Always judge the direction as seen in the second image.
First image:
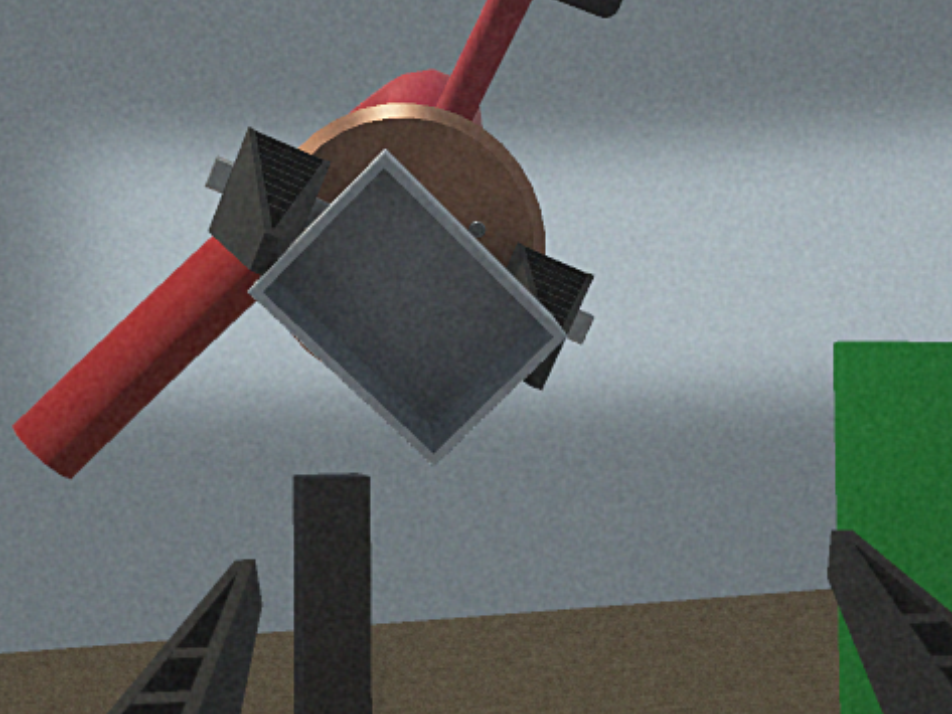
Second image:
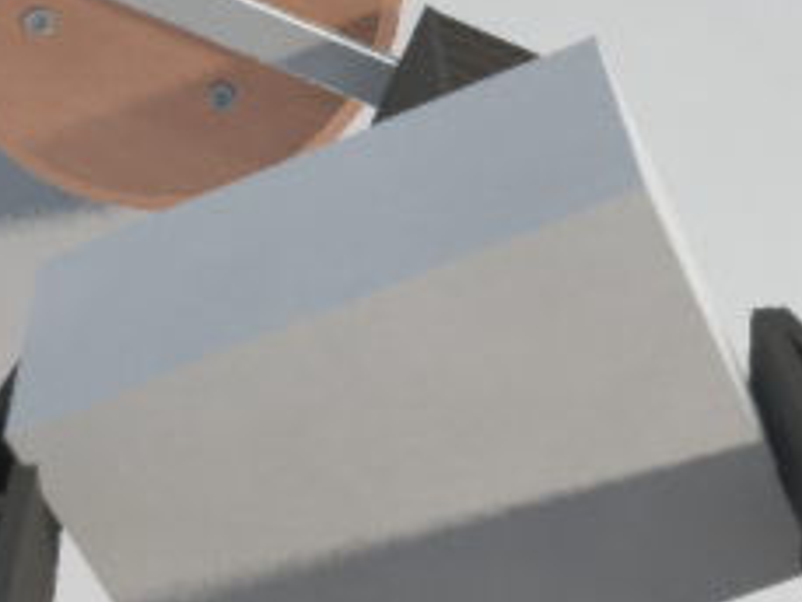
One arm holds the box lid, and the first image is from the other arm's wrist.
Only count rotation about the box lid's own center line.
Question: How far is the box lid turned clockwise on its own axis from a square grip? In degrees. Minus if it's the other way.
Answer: -22

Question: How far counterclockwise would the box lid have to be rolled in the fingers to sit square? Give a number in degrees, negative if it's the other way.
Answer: -22
